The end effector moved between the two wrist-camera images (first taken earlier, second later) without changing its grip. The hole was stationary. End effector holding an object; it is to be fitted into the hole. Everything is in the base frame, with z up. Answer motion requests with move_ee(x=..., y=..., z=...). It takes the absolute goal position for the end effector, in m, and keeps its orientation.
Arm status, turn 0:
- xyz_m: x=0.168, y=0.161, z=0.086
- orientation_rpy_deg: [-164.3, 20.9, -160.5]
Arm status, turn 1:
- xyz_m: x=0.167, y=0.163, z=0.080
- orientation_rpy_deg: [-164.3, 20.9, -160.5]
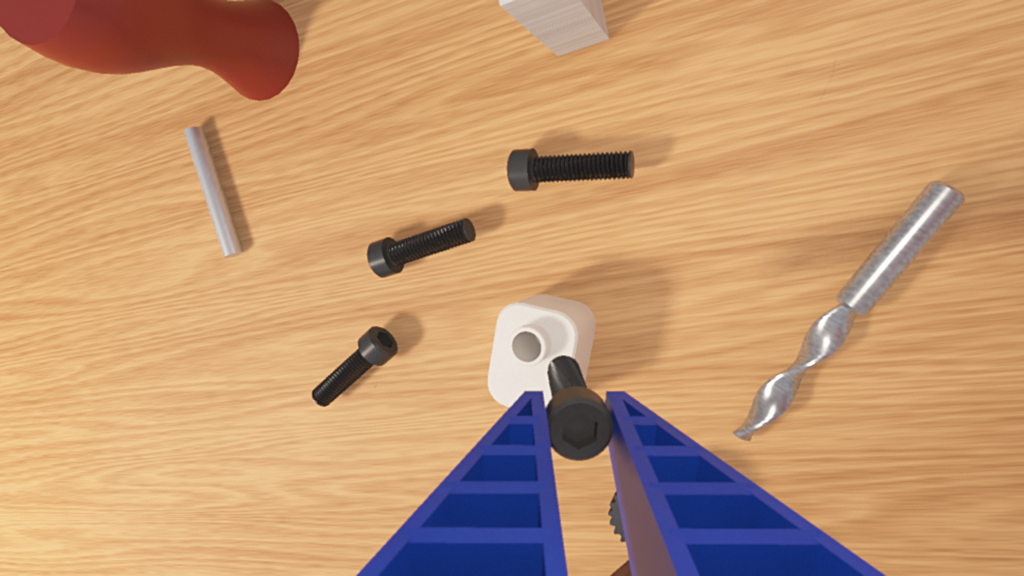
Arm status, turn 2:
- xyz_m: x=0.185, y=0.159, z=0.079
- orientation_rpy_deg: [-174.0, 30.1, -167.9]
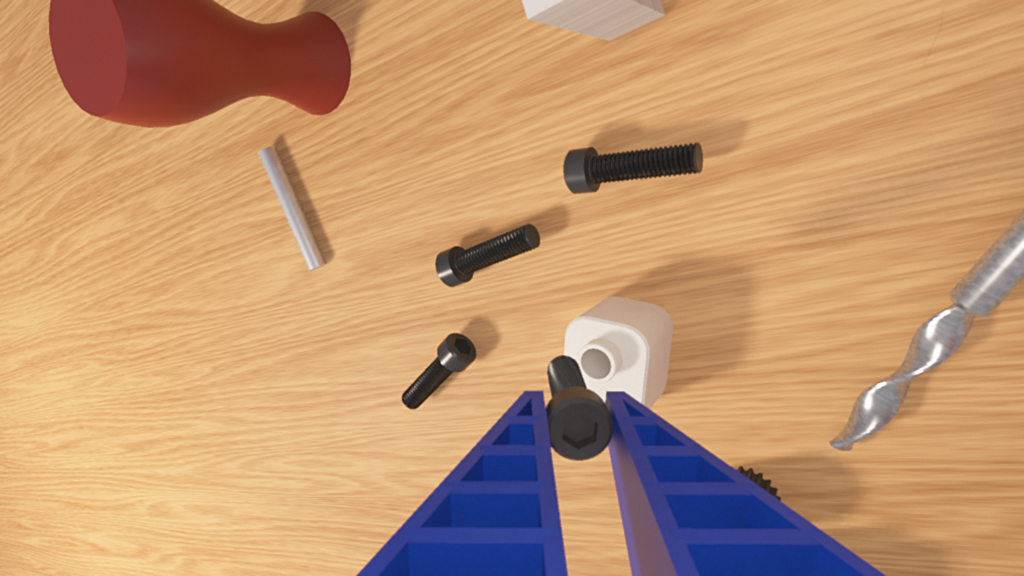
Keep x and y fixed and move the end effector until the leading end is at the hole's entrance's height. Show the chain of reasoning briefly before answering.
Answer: Now at x=0.185, y=0.159, z=0.079
Move by x=0.000, y=0.000, z=-0.019
x: 0.185 + 0.000 = 0.185
y: 0.159 + 0.000 = 0.159
z: 0.079 - 0.019 = 0.060
So: move_ee(x=0.185, y=0.159, z=0.060)

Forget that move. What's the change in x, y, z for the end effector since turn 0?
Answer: x=0.017, y=-0.002, z=-0.007

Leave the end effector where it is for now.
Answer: move_ee(x=0.185, y=0.159, z=0.079)
